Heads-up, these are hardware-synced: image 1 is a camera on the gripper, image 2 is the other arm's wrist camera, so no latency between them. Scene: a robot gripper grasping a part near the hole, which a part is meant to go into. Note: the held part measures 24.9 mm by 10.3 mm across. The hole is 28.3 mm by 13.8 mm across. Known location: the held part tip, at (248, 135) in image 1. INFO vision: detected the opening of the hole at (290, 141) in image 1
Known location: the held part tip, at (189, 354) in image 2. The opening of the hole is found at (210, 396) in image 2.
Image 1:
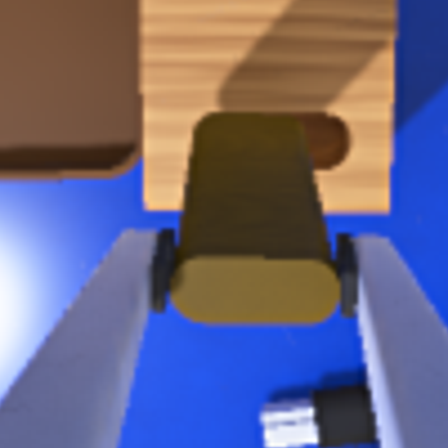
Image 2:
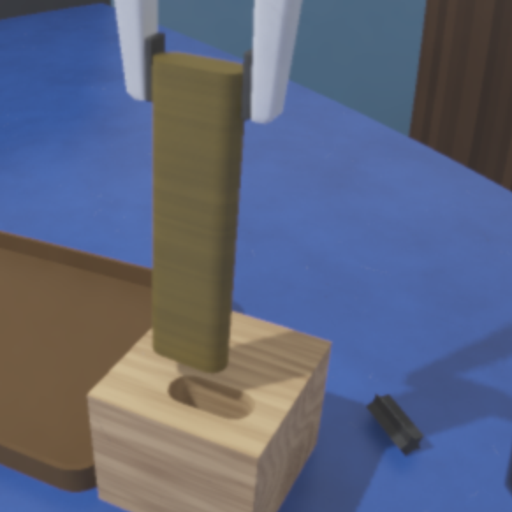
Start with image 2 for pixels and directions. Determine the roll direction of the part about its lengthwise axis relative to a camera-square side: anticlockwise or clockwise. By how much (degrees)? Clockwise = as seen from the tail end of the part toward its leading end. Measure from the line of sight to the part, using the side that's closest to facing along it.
27.9° clockwise
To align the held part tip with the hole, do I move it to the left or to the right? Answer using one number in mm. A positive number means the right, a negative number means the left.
7
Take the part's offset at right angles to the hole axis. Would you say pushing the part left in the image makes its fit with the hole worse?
Yes
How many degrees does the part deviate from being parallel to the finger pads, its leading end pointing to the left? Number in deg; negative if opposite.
1.4
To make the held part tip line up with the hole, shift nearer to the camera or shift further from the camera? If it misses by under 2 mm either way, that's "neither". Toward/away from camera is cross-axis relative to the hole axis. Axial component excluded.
nearer
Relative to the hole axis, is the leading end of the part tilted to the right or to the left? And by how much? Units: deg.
1.3° left
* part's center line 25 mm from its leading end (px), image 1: (250, 166)
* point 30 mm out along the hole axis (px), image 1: (293, 178)
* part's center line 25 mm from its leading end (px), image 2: (192, 286)
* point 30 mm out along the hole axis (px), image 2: (213, 316)
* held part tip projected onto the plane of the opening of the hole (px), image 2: (189, 380)
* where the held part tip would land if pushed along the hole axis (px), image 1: (249, 124)
